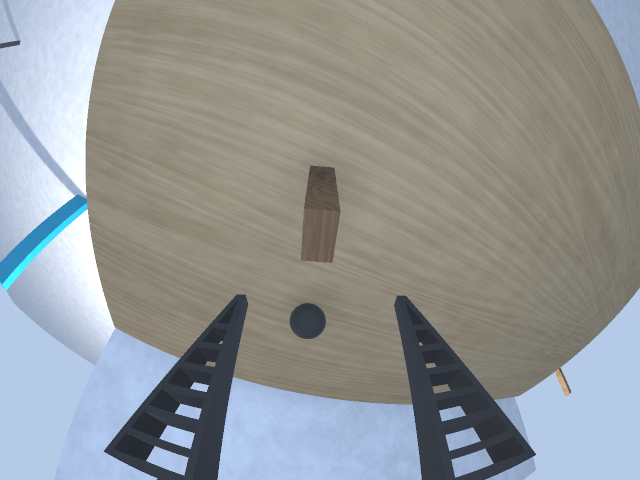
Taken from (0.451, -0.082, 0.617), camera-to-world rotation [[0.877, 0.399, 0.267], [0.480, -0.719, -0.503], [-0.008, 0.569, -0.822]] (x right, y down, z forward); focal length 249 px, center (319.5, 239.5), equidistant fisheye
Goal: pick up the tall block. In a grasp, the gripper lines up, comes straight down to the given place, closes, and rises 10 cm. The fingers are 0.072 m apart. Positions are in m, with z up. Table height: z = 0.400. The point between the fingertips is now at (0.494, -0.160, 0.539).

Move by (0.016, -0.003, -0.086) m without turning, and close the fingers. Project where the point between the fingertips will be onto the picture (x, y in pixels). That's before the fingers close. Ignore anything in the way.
(338, 224)

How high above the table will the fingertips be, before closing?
0.053 m

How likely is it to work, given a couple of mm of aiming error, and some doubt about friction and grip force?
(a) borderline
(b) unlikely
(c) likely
c

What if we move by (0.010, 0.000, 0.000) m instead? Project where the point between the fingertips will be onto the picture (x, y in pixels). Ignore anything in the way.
(339, 308)

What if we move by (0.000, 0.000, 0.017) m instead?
(321, 332)
